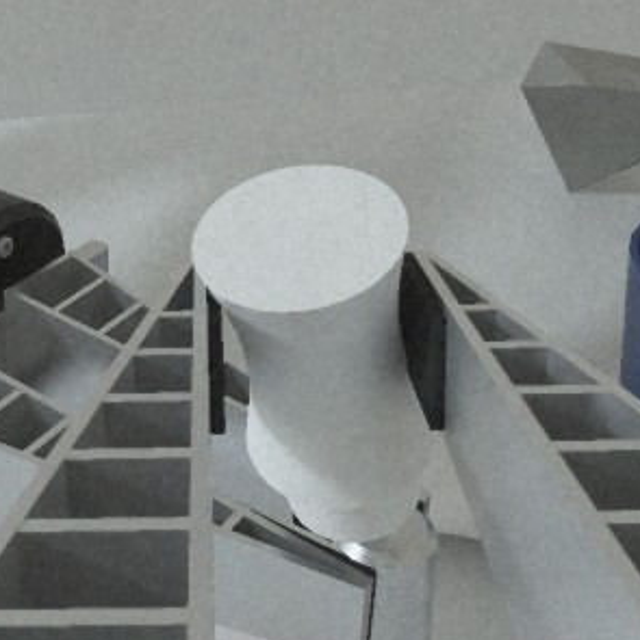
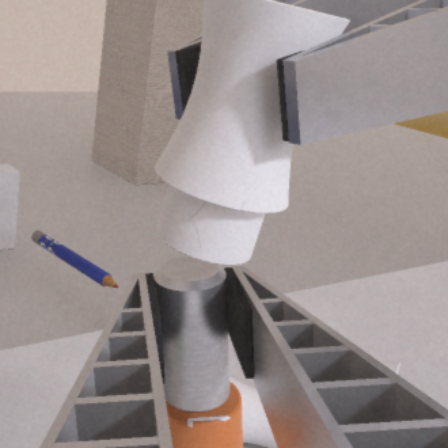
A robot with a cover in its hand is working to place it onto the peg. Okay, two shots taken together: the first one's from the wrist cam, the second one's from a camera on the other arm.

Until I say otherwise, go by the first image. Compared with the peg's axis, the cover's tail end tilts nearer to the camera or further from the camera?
nearer
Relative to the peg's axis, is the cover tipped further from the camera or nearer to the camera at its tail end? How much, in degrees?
16 degrees nearer
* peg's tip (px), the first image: (384, 523)
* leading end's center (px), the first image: (353, 483)
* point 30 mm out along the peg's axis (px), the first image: (388, 372)
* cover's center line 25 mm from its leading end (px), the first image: (331, 382)
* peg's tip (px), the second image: (189, 268)
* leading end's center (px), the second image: (203, 242)
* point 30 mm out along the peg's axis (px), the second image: (183, 150)
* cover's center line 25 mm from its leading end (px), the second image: (233, 142)
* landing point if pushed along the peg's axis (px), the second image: (204, 275)
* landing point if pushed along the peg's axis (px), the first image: (352, 524)
